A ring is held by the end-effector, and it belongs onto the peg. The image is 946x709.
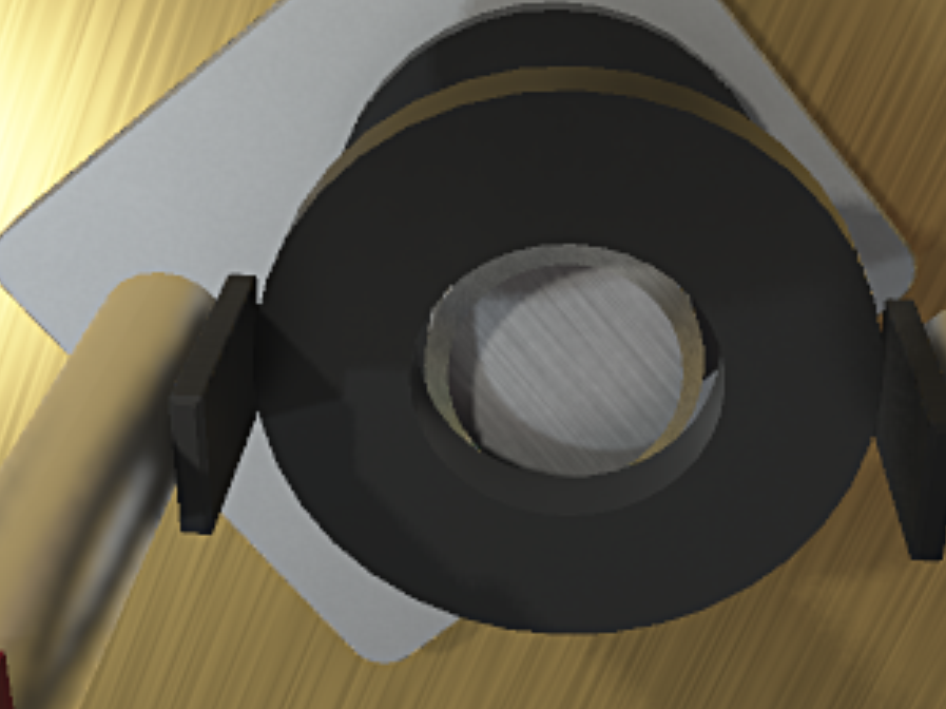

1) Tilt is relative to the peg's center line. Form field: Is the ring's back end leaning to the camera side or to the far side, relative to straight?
The back end leans 8° to the far side.
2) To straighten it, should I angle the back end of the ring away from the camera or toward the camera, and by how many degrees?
Toward the camera, 8 degrees
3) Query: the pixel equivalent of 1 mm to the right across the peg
12.0
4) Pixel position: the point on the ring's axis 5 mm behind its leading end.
(567, 382)
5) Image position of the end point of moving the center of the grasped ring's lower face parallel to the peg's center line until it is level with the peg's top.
(567, 333)
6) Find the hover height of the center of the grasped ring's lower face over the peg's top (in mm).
4
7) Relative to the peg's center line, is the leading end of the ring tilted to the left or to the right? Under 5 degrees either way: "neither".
neither
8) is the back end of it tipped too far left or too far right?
left
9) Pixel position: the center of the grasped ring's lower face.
(568, 350)
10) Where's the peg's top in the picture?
(565, 375)
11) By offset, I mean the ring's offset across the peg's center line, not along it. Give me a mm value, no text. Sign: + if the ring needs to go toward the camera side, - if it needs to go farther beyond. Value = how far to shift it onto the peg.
-4
